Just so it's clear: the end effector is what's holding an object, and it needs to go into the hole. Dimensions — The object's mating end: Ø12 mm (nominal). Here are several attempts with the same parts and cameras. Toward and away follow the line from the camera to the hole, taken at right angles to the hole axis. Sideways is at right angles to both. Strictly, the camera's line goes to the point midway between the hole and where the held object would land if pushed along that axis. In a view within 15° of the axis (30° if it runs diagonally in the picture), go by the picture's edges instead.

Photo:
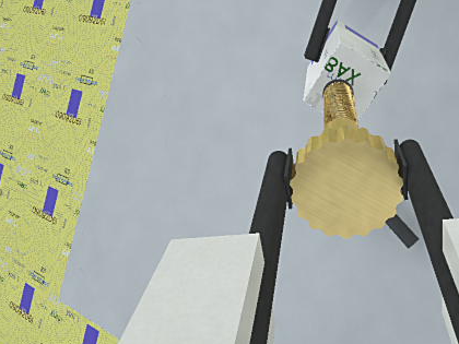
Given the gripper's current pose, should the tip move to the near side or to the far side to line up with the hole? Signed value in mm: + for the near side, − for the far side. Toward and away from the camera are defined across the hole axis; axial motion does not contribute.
0
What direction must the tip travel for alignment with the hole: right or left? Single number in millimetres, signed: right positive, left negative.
0
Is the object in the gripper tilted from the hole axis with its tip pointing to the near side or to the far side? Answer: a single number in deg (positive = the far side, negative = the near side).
0.0
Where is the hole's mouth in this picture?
[338, 94]
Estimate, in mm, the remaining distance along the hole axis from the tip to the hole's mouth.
1 mm

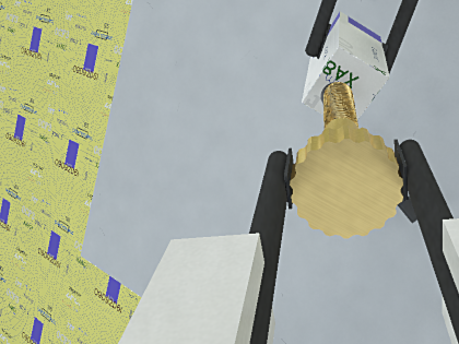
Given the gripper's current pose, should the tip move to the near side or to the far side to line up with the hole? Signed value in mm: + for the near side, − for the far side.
-1
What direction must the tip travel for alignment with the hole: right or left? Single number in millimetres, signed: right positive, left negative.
-1
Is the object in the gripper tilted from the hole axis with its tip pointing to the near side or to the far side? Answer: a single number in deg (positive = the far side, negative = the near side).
+6.0
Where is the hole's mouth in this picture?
[336, 96]
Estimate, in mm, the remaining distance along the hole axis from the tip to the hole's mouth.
2 mm

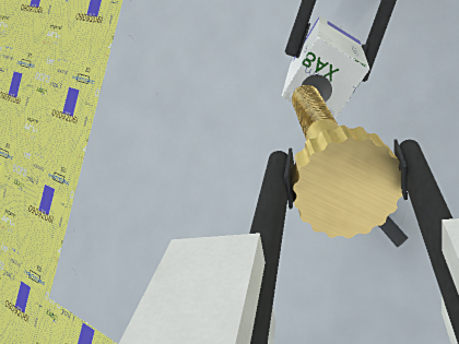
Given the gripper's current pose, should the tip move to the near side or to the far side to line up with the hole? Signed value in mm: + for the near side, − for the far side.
+4
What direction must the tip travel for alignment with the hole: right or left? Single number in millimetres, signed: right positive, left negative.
+4
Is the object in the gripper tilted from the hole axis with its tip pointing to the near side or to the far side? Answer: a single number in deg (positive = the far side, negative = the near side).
+1.6
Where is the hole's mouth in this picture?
[316, 89]
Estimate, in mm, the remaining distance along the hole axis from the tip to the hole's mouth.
1 mm

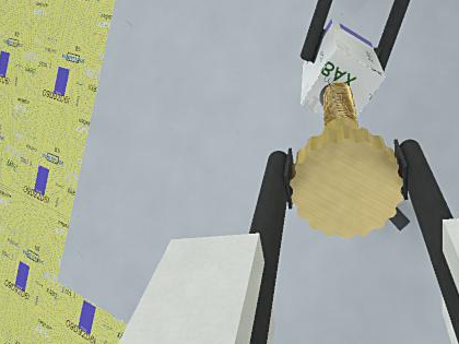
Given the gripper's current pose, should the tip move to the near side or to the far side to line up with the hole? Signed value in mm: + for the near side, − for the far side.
-3
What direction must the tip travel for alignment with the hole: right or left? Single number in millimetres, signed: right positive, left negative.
-2
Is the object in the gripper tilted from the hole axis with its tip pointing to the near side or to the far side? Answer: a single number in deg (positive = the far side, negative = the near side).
+3.5
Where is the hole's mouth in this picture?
[334, 97]
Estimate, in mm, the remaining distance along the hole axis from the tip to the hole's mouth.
7 mm

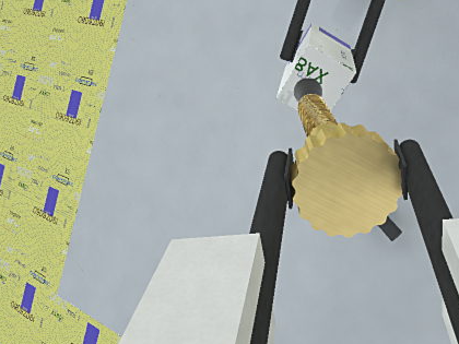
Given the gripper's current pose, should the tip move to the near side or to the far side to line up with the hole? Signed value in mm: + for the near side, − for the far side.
+1
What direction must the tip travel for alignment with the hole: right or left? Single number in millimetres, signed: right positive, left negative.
-2
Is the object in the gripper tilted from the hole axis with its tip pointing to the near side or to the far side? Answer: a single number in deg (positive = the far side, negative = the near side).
+5.1
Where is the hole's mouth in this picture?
[308, 91]
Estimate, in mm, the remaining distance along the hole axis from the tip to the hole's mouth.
17 mm

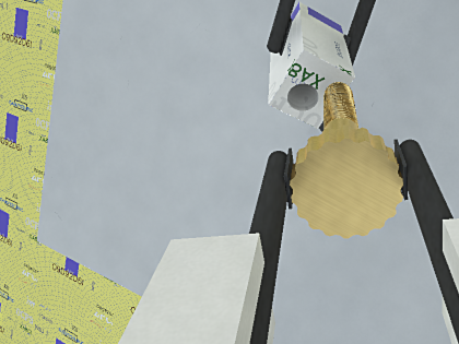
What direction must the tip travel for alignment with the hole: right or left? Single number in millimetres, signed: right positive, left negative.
-14
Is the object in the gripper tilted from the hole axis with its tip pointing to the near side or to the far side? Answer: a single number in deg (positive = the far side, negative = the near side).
+12.2
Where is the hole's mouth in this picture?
[302, 97]
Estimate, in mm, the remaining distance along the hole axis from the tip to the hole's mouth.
1 mm

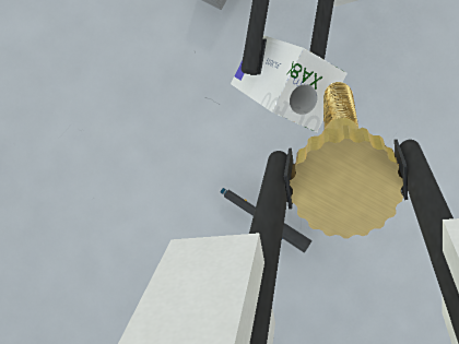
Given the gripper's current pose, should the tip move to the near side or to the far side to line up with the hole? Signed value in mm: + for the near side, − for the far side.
+9
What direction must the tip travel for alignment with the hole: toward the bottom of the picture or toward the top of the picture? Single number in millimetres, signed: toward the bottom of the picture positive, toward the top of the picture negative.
+8
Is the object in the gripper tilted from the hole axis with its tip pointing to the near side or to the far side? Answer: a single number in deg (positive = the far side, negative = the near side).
+23.5
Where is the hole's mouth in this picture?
[303, 99]
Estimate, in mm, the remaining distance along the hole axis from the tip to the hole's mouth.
9 mm

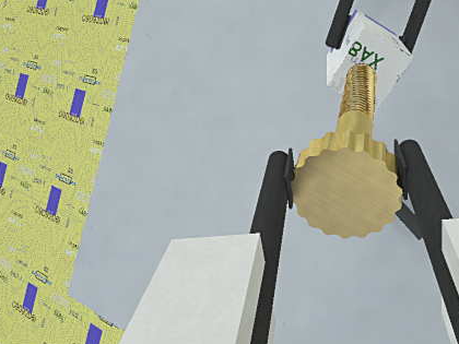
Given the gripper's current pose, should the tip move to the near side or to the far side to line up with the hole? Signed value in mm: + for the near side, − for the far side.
-3
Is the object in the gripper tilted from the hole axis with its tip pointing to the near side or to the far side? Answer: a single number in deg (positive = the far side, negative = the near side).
-4.9
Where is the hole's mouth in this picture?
[361, 78]
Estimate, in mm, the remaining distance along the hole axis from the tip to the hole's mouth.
9 mm
